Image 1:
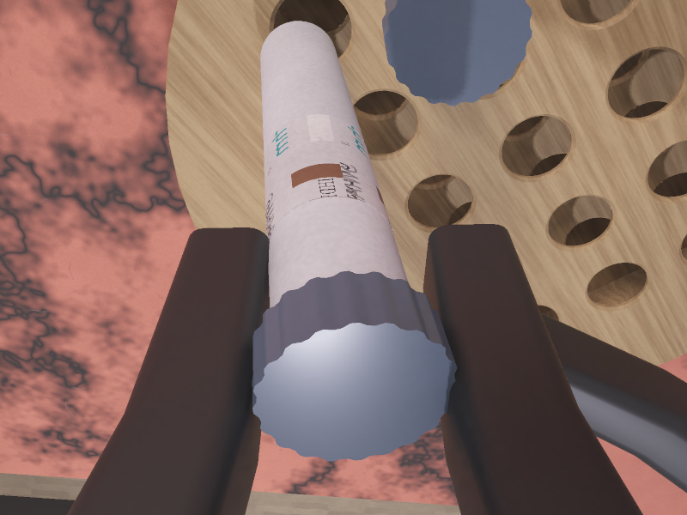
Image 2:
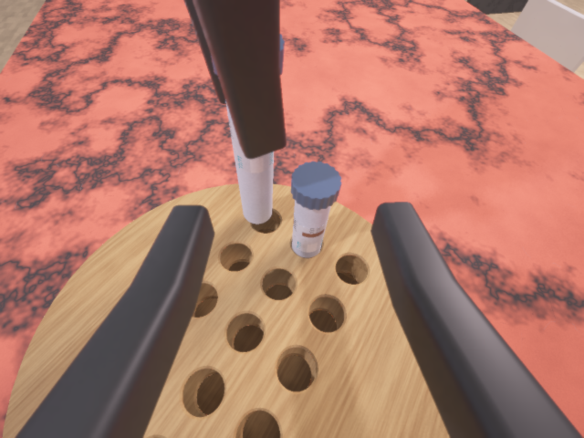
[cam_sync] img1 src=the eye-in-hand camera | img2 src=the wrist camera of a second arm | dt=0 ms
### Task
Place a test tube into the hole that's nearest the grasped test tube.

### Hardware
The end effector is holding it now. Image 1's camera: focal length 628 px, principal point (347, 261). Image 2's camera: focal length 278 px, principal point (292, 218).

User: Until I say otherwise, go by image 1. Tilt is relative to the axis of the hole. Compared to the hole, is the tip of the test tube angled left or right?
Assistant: Left.

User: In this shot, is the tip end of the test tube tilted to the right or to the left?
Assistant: It's tilted to the left.

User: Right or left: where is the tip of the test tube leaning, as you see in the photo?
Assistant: left

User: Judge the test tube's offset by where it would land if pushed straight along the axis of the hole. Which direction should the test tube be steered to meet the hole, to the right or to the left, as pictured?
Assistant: It should be steered to the right.

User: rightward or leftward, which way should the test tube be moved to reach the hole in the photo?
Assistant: rightward

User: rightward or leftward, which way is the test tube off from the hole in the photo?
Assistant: leftward

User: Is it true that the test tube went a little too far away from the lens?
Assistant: Yes

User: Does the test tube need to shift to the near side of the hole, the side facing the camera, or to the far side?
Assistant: near

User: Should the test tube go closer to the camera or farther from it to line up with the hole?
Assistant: Closer
